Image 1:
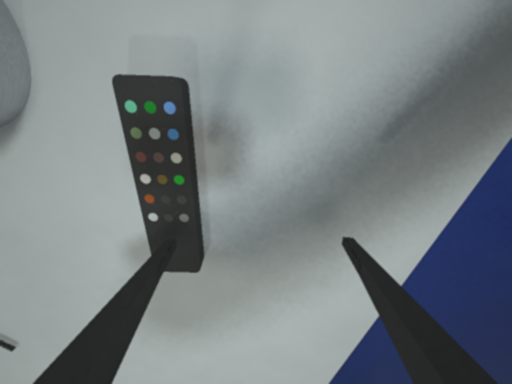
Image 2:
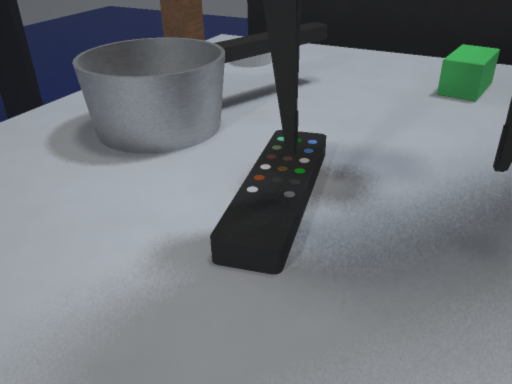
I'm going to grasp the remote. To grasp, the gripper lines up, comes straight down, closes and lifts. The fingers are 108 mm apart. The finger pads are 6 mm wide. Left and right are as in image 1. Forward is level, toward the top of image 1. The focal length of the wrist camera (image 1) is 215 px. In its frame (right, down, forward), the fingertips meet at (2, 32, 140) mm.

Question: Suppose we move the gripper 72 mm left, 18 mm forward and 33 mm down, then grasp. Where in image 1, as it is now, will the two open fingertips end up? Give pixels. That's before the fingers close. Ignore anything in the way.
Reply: (93, 195) and (235, 193)

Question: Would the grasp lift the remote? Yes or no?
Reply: Yes
